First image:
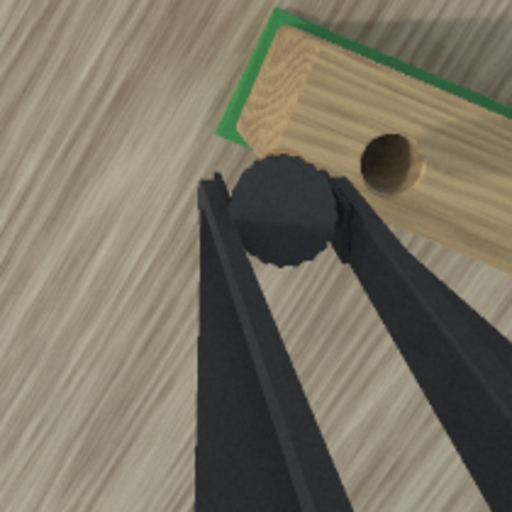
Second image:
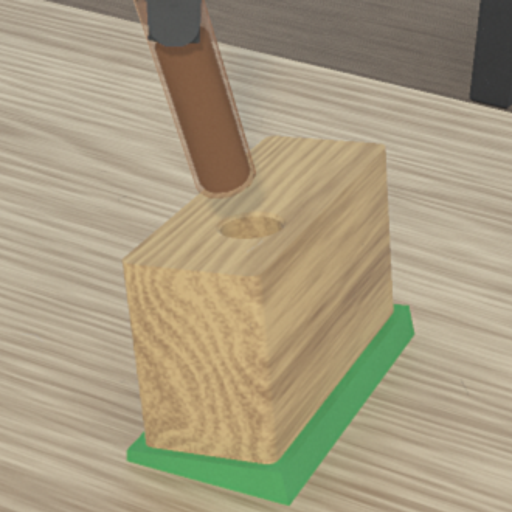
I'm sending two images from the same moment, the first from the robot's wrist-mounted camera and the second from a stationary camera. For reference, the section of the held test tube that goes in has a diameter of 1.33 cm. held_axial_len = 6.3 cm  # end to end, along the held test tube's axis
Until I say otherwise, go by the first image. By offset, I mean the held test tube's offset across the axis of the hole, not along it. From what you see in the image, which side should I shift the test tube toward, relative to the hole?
The right

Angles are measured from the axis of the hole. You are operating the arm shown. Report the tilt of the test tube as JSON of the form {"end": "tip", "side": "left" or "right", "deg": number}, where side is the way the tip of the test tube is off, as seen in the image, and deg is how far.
{"end": "tip", "side": "right", "deg": 12}

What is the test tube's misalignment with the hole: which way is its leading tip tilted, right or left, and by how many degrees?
Right, 12 degrees

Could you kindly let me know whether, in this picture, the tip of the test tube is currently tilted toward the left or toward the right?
The tip is tilted toward the right.

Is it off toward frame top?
Yes

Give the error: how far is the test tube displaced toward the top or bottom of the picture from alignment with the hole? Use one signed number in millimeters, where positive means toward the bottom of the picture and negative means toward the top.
-2.8 mm

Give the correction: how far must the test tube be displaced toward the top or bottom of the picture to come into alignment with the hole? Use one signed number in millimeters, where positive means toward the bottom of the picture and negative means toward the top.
+2.8 mm

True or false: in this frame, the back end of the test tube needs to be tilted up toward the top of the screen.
False

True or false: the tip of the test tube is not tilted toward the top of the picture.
True
